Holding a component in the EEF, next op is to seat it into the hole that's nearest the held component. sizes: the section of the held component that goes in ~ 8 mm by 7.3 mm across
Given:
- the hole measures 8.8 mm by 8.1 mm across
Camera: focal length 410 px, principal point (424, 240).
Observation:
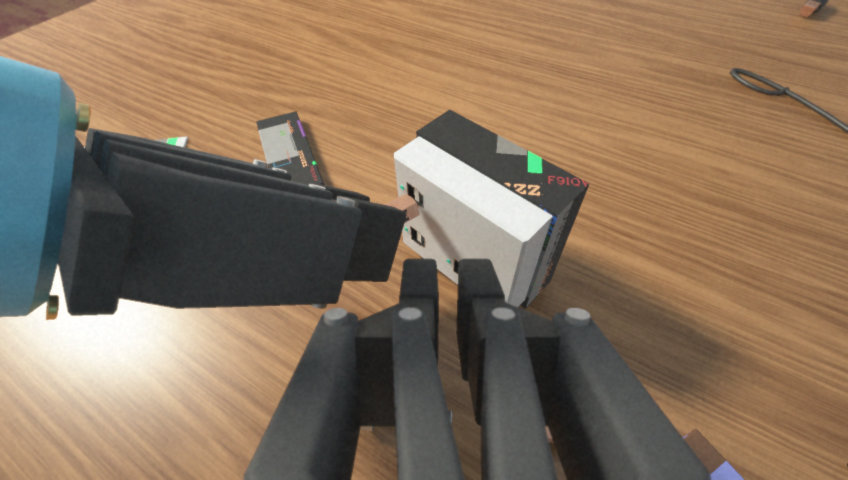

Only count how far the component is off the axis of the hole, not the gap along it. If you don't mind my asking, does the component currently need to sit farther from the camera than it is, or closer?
closer
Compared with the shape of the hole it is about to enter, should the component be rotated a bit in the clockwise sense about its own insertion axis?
Yes
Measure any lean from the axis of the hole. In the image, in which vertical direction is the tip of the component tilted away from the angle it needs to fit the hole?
Down
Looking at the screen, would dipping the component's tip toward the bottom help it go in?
No
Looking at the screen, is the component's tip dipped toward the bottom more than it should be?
Yes
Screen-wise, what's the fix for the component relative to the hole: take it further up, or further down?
Take it further up on the screen.
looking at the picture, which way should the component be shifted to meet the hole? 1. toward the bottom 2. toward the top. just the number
2
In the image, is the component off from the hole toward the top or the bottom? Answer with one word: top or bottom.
bottom
